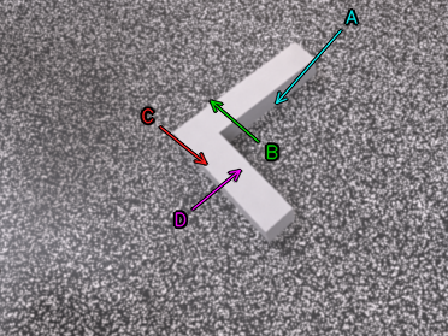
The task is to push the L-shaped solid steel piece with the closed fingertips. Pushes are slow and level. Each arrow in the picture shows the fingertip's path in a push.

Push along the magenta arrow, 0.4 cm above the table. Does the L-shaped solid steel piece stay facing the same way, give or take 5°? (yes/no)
no
